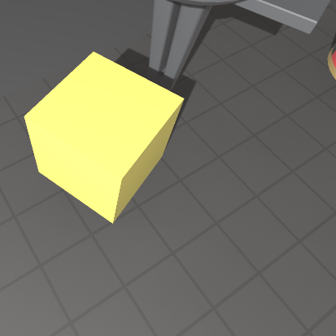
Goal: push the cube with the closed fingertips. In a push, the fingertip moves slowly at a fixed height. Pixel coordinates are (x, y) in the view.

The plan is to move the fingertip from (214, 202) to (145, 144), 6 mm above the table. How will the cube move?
It slides, and turns counterclockwise by about 25° (seen from above).
